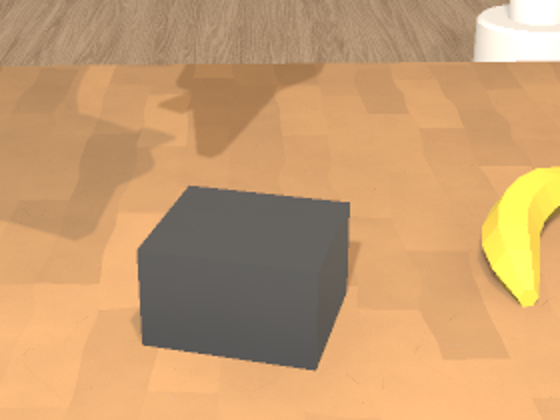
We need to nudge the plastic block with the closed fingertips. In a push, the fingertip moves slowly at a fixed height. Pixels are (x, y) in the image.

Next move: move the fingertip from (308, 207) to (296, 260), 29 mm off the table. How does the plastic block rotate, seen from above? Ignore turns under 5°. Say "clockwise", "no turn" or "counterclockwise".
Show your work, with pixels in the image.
In the image, it goes mostly down.
The center of mass is at (248, 272). Projected to the push's height, it's at (248, 255).
The push's line passes right of the center of mass.
Pushing down, right of the center of mass, turns it clockwise.
Answer: clockwise
